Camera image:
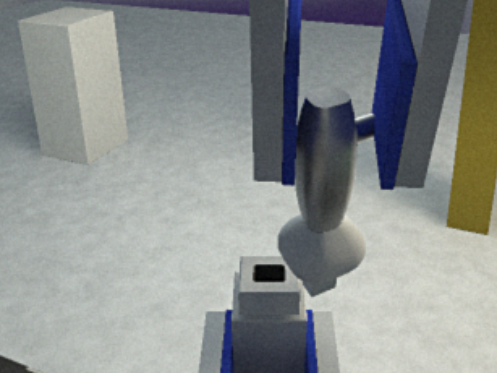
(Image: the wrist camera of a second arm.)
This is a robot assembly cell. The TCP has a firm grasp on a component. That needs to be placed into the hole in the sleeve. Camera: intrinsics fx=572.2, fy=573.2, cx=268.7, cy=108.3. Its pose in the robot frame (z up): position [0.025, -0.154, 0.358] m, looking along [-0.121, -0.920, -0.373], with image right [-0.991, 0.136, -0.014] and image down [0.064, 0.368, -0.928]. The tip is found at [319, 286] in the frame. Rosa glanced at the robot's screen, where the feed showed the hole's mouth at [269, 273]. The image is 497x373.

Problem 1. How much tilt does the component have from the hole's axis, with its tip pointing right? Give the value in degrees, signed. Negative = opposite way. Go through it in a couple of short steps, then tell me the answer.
Tip at [319, 286]
30 mm back along its center line: [324, 169]
If it were straight, that would be at [327, 169]
The difference has a component of 2.9 px left
At about 5.82 px/mm, that's 2.9 / 5.82 = 0.5 mm
Its back end leans asin(0.5 / 30) = 1° that way, so its tip points right
=> 1
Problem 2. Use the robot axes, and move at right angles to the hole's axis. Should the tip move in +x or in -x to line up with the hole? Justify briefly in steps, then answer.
Move right ≈ -10.3 mm, along [-0.98, 0.20, -0.03]
Move away from the camera ≈ 2.9 mm, along [-0.20, -0.96, 0.19]
x: -10.3 × -0.98 + 2.9 × -0.2 = 9.5 mm
=> +x
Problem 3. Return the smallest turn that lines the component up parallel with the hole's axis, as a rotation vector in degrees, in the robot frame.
[0, -1, 0]
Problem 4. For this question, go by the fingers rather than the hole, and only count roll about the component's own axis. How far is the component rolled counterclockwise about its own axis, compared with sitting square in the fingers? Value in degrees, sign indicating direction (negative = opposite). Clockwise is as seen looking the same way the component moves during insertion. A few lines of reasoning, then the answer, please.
Across its tip, its midline runs from [306, 291] to [331, 281]
Square in the fingers, that would run from [304, 285] to [333, 286]
So it's rolled about 30° counterclockwise
=> 30
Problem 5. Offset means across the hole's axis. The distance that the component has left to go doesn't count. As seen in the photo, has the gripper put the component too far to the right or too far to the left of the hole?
It has put it too far to the right.
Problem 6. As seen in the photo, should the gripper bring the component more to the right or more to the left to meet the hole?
It should bring it more to the left.
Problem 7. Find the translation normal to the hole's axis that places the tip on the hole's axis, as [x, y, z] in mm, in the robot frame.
[9.5, -4.8, 0.8]
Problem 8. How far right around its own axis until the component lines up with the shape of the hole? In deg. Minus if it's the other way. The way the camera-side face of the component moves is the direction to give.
-26
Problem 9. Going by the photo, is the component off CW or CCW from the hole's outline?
It's off 26° CCW.
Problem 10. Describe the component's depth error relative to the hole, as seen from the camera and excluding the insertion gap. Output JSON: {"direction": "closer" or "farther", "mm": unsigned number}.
{"direction": "closer", "mm": 2.9}
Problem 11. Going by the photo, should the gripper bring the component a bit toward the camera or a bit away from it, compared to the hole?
A bit away from the camera, 2.9 mm.
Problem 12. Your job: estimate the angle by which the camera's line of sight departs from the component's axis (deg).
40
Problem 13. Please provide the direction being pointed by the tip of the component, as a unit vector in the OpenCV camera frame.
[0.02, 0.84, 0.54]
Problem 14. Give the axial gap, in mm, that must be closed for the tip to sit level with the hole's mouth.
0.2 mm
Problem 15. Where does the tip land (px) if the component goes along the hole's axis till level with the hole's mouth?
[319, 287]
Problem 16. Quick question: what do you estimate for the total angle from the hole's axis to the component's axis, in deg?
1
